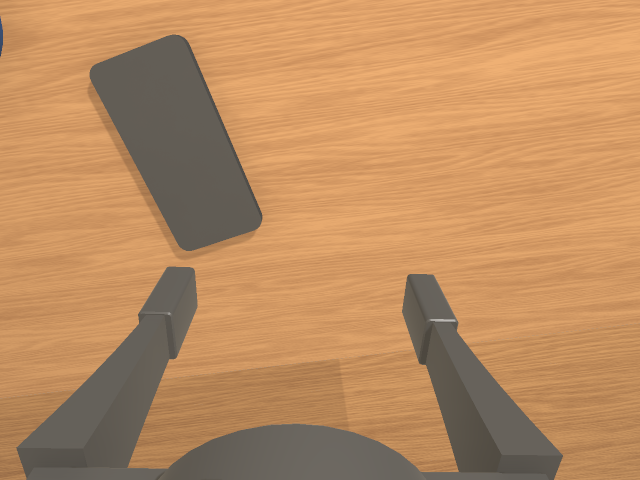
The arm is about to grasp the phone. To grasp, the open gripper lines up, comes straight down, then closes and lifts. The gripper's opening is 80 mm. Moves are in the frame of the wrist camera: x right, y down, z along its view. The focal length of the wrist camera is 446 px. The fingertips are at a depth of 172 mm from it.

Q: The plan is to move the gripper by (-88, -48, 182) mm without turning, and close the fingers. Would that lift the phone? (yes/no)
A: no
